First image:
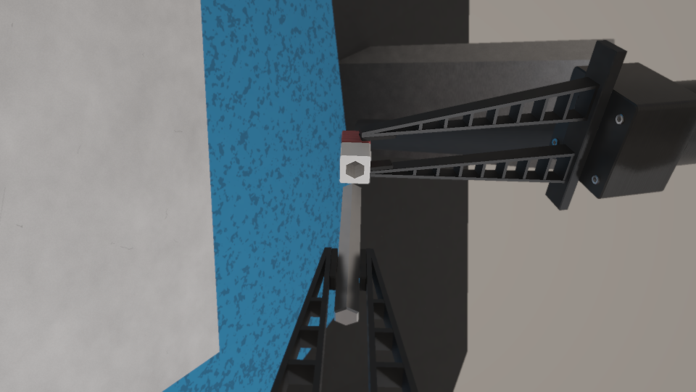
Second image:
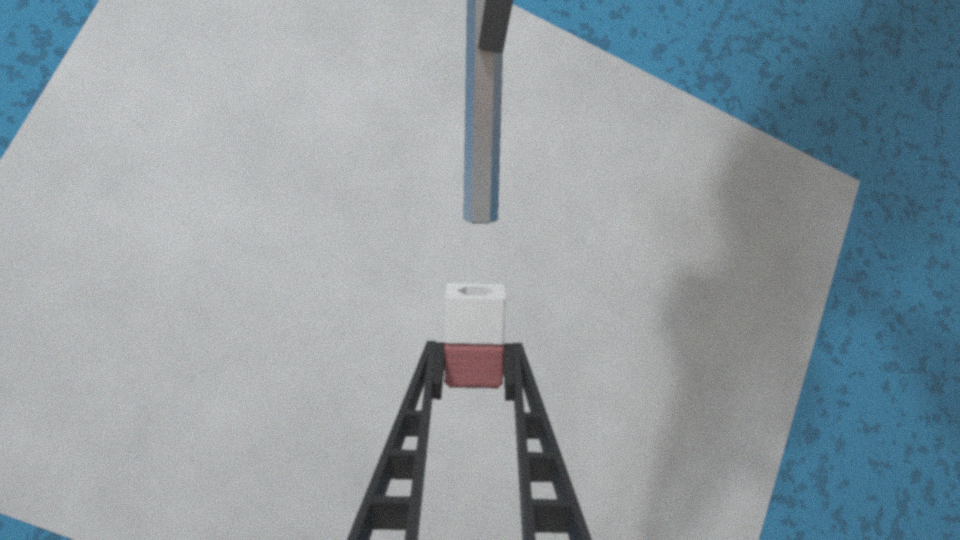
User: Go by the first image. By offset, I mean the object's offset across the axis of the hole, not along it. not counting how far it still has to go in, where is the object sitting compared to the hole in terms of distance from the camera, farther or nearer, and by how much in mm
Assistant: nearer, 0.9 mm

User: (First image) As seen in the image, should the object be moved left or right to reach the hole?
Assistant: Right

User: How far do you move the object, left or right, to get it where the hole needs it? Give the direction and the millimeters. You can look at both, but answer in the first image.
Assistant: 1.0 mm right
